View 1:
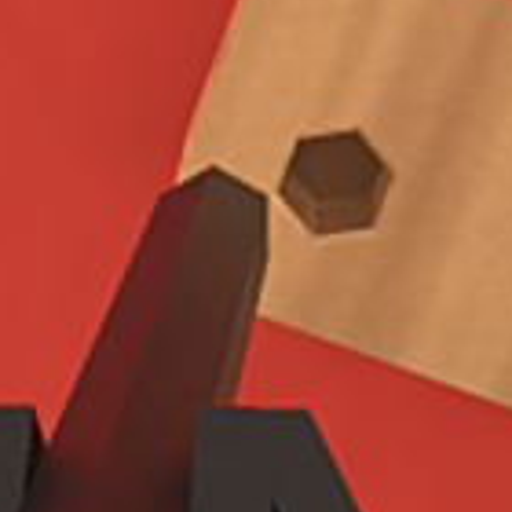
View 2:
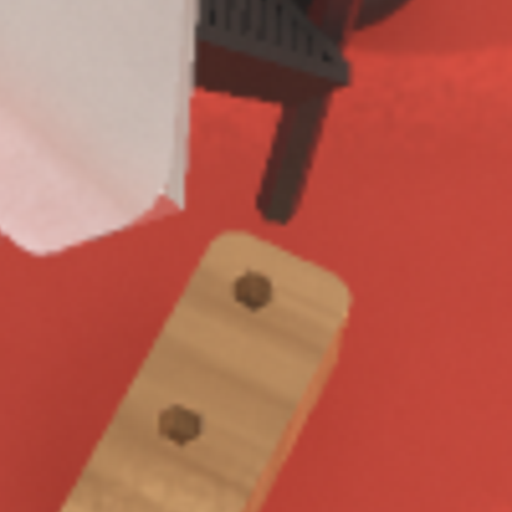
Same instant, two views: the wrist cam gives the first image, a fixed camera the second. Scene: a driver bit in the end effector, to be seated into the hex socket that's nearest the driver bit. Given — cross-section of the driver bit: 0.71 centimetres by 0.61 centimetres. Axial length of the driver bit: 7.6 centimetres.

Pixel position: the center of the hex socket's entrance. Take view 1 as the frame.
(335, 185)

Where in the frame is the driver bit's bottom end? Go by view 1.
(215, 223)

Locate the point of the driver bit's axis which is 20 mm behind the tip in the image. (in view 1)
(183, 320)

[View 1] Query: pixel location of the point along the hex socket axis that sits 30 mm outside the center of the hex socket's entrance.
(330, 345)

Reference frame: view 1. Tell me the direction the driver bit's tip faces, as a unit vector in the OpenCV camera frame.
[-0.01, -0.30, 0.96]

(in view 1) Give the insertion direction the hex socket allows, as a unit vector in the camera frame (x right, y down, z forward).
[-0.03, -0.35, 0.94]

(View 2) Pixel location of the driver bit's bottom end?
(276, 209)

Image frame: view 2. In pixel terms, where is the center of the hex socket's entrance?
(253, 289)

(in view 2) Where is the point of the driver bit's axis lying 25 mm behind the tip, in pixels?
(301, 122)

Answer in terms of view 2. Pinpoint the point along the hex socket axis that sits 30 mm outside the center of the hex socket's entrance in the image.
(272, 191)

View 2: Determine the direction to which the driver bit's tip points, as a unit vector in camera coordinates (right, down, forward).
[-0.03, 0.67, 0.74]

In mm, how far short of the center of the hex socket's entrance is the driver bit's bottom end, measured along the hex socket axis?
15 mm

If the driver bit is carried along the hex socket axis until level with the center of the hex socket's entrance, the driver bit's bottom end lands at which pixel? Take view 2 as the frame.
(266, 256)

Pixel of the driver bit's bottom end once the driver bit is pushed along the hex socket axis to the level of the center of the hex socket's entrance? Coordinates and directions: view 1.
(228, 156)

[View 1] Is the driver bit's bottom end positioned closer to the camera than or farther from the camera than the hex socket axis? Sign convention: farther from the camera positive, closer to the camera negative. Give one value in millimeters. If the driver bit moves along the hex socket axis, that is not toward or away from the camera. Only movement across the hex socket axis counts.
-1

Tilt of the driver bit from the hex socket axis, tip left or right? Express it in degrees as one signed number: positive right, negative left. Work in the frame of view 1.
+2

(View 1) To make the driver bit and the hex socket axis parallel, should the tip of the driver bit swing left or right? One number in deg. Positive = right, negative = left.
-2

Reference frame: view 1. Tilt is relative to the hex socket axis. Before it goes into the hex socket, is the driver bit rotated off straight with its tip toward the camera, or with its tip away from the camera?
It's rotated with its tip away from the camera.

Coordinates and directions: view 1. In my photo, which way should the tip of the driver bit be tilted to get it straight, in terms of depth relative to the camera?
Toward the camera

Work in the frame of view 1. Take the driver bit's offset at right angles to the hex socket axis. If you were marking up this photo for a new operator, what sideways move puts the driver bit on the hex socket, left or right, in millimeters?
Right, 7 mm

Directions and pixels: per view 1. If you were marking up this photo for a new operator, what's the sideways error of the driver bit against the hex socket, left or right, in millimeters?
Left, 7 mm

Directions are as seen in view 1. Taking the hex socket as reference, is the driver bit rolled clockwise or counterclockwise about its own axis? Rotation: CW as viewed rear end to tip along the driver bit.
Counterclockwise

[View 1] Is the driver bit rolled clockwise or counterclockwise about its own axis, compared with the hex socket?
Counterclockwise

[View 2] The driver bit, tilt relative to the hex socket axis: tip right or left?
Left
